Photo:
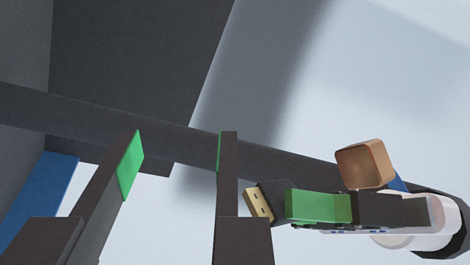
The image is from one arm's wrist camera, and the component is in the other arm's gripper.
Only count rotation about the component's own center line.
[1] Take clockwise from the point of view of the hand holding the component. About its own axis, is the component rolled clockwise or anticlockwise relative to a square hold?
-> clockwise
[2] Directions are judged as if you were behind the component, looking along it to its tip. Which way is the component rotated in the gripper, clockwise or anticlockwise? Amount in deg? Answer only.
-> 28° clockwise
